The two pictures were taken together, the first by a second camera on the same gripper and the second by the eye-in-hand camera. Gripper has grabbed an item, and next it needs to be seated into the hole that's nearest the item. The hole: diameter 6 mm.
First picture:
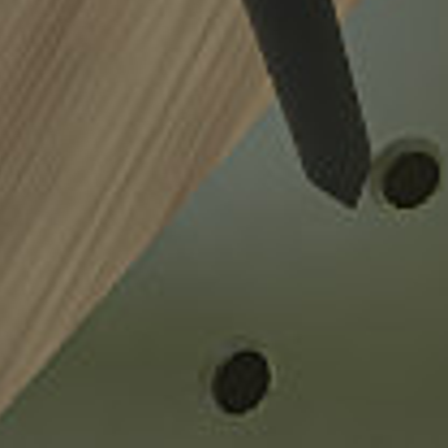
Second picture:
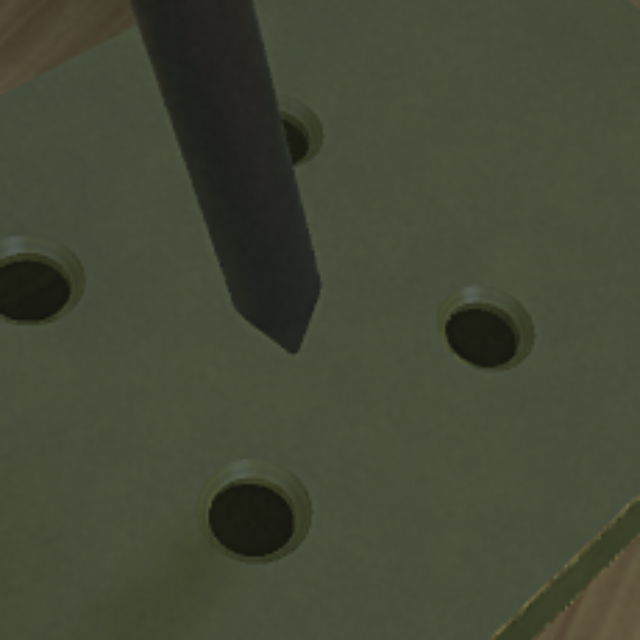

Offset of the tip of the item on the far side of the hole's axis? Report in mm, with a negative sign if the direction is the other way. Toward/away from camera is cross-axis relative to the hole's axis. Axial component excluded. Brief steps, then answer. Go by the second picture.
The second picture: tip at (293,348), hole at (254,510)
The first picture: tip at (351,205), hole at (406,175)
Let g be the gap along the axis, d the offset away from the second picture's camera, and s the offset to the right in the second picture
s ≈ -0.8 mm
In the second picture it looks 10.7 mm out along the axis: 0.47 g + 0.88 d + 0.01 s = 10.7
In the first picture it looks 1.9 mm out along the axis: 0.5 g - 0.47 d + 0.72 s = 1.9
Solving: g = 10.9 mm, d = 6.3 mm
Answer: +6.3
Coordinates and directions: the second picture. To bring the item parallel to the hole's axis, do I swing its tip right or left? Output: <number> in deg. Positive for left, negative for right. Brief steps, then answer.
Tip at (293,348)
30 mm back along its center line: (215,82)
If it were straight, that would be at (386,46)
The difference has a component of 150.2 px left
At about 19.65 px/mm, that's 150.2 / 19.65 = 7.6 mm
Its rear end leans asin(7.6 / 30) = 15° that way, so its tip points right
Answer: +15
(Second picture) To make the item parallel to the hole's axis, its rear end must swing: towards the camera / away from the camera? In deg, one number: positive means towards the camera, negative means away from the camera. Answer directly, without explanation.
-9
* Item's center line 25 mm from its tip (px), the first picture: (303,47)
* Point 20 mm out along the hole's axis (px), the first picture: (313,94)
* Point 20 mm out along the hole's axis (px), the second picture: (303,356)
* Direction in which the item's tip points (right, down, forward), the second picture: [-0.02, 0.53, 0.85]
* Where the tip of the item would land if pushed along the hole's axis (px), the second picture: (268,430)
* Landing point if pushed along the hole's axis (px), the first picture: (400,241)
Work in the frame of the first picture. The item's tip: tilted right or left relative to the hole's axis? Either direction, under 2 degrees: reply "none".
Left
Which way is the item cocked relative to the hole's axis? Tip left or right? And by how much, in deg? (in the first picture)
Left, 16 degrees
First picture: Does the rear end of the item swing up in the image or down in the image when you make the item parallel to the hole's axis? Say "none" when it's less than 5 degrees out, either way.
Down
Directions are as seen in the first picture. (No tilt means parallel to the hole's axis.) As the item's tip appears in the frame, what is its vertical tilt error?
Tip tilted down
